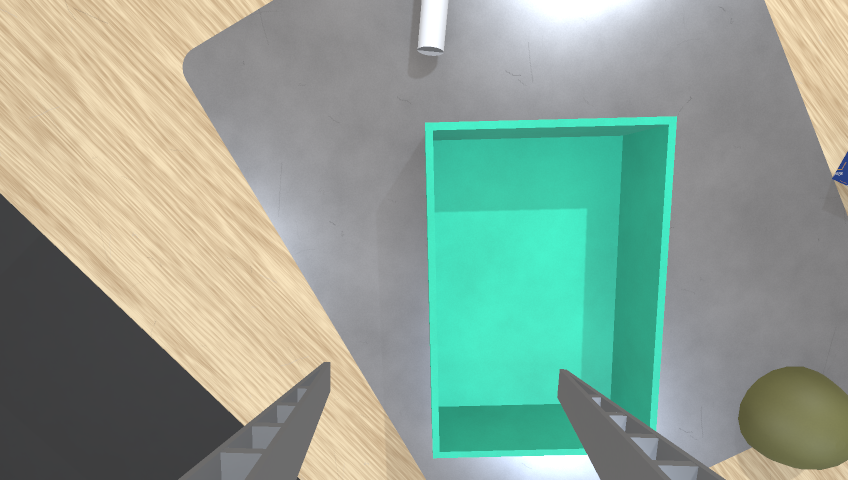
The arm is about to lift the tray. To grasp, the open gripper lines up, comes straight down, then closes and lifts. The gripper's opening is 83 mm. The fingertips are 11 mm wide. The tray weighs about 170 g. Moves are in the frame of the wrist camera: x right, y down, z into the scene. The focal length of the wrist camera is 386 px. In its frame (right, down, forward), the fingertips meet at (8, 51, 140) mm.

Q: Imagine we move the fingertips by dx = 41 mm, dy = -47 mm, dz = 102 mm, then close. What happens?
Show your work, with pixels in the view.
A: Open fingertips: (435, 243) and (567, 247)
Their height above the table: 17 mm
Way in: a finger hits the tray at (433, 242).
Answer: A finger hits the tray on the way in.
